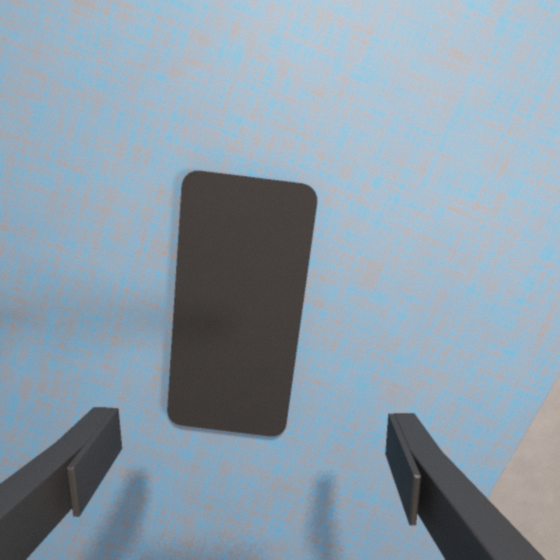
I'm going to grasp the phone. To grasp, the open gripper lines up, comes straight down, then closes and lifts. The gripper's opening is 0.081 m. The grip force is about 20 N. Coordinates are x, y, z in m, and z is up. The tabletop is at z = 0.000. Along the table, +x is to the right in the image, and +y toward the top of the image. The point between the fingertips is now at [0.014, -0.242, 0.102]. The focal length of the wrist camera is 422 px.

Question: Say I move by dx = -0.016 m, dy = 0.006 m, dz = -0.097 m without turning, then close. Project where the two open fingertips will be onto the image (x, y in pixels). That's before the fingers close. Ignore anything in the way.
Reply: [162, 312] and [316, 314]

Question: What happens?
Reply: It's held firmly, and lifts cleanly.

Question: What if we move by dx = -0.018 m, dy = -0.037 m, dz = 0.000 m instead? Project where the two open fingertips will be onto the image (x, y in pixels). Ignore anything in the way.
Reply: [77, 528] and [324, 535]
